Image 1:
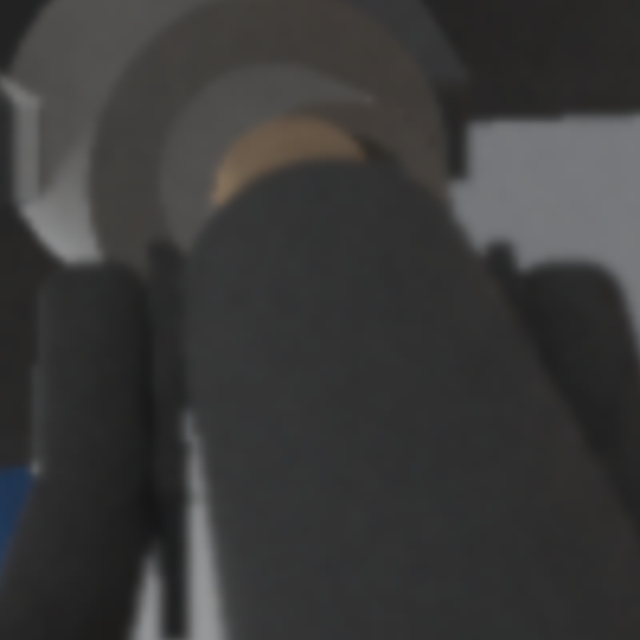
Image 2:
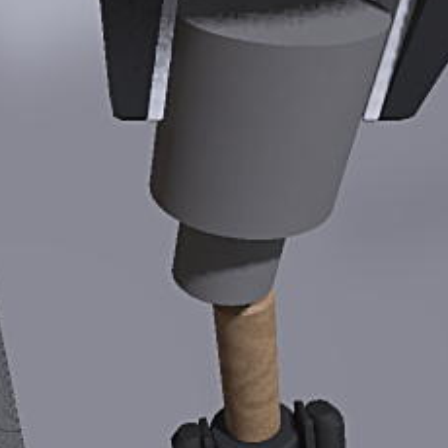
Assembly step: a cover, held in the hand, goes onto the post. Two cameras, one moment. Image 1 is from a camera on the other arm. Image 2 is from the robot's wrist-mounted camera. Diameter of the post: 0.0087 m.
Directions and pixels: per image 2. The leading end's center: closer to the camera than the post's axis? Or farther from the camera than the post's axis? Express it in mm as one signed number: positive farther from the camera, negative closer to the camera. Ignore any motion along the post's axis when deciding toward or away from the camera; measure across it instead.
-3
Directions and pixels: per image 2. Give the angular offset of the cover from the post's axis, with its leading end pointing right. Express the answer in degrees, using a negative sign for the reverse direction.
-15
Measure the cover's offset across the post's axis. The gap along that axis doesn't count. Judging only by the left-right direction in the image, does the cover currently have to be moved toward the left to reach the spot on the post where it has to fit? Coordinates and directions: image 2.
No
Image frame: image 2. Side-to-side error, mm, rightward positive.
-3 mm
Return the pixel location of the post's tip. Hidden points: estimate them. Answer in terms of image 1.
[294, 193]
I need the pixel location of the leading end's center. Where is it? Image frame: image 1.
[340, 217]
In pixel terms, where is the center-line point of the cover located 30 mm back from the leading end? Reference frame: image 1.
[187, 129]
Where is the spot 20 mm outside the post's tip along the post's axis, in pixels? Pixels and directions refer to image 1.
[273, 130]
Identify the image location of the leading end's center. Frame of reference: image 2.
[221, 277]
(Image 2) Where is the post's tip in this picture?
[242, 292]
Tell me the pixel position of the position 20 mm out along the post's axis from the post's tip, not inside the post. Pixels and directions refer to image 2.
[232, 165]
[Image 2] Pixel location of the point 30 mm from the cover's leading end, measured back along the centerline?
[270, 47]
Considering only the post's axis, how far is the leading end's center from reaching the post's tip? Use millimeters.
5 mm
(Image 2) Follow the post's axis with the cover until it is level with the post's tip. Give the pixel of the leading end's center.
[224, 306]
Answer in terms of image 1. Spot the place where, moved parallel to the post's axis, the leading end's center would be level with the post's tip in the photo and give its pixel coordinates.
[347, 236]
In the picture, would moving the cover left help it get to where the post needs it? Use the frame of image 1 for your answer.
Yes
